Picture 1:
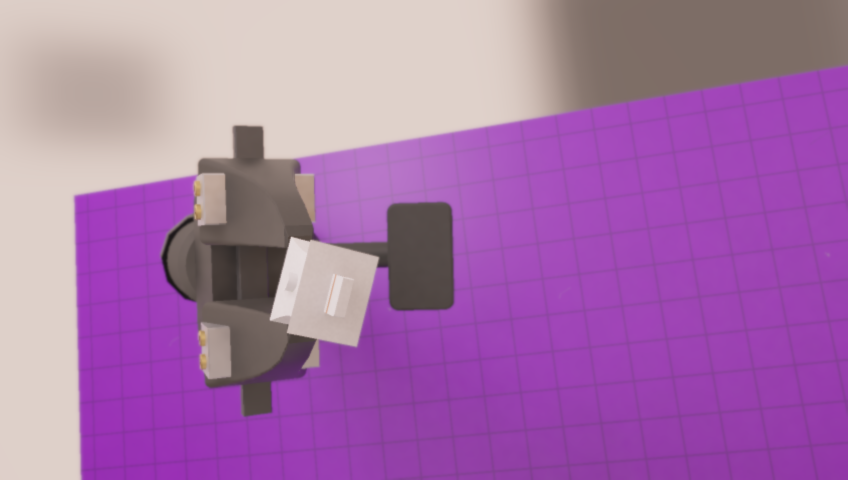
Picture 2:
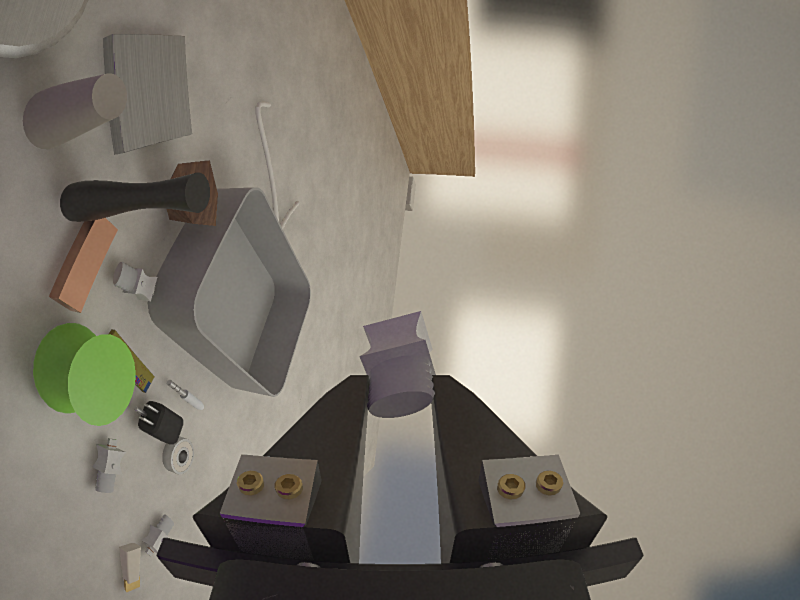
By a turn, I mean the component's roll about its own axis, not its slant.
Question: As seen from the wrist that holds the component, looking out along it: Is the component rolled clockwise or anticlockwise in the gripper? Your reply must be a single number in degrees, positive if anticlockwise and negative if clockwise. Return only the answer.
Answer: +16
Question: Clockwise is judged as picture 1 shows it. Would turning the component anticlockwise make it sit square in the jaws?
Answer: Yes
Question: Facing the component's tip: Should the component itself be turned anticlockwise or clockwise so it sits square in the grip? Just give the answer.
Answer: Anticlockwise
